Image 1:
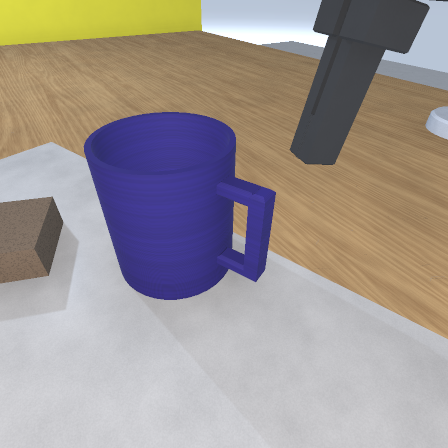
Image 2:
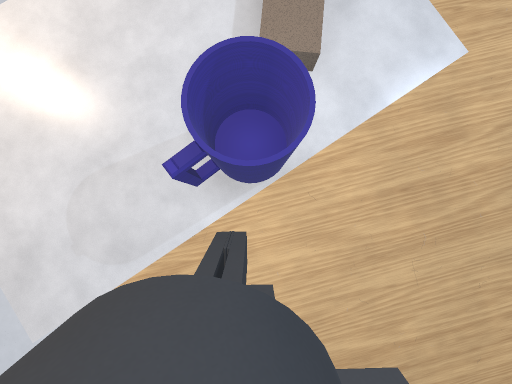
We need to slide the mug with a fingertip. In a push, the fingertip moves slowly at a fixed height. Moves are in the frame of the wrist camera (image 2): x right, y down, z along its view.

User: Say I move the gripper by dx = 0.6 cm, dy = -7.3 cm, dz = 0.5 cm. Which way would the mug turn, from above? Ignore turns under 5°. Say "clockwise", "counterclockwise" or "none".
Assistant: none

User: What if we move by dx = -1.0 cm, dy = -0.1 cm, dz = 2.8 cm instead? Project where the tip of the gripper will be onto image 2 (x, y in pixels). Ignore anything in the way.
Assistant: [225, 236]
